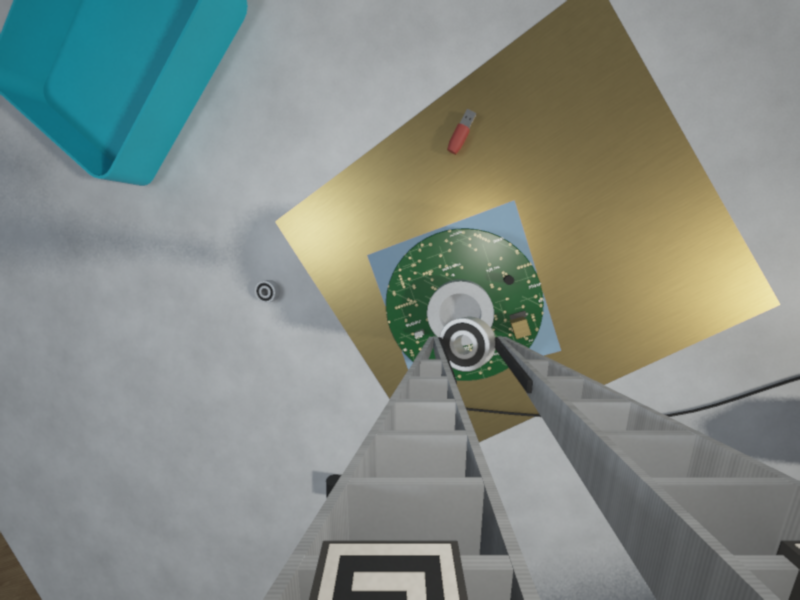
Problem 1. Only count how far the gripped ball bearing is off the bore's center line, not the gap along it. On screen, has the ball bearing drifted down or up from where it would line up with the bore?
Down
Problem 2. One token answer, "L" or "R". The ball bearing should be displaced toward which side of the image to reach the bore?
L
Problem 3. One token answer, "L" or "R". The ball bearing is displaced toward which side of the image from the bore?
R
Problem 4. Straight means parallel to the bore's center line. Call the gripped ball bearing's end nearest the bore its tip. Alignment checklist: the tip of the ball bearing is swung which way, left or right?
right
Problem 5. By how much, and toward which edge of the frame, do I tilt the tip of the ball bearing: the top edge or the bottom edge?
7° toward the top edge
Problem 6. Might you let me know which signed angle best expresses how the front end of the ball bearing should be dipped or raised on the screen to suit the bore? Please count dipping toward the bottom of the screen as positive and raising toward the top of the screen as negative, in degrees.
-7°
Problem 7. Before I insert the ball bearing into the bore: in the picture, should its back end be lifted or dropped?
Dropped
